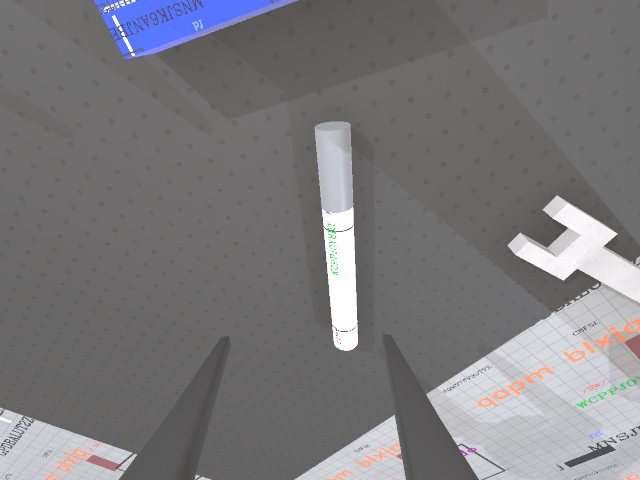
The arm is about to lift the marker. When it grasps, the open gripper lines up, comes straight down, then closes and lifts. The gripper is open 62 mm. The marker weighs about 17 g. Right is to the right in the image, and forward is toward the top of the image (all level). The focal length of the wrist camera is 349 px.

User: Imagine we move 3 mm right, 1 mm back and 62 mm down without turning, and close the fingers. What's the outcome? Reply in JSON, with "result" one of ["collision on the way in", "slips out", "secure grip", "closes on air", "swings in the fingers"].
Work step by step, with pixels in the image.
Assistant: Open fingertips: [260, 255] and [371, 253]
Their height above the table: 7 mm
Way in: clear.
The fingers overlap it by 9 mm from their tips.
Width at the pads: 15 mm
Once gripped, the pads press on it head-on.
Weight: about 17 g
Center of mass: [340, 253], 1 mm horizontally from the middle of where it's gripped
The pads can hold that.
Answer: {"result": "secure grip"}

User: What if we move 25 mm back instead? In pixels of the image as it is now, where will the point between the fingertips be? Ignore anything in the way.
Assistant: [307, 379]

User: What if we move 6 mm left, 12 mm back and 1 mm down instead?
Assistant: [292, 356]

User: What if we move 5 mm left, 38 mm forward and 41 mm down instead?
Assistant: [297, 209]

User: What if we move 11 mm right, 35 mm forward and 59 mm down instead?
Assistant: [331, 200]

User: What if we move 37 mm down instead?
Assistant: [309, 282]

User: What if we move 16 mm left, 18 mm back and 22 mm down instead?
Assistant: [274, 329]

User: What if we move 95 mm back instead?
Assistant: [309, 460]

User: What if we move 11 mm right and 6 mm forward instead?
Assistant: [333, 328]
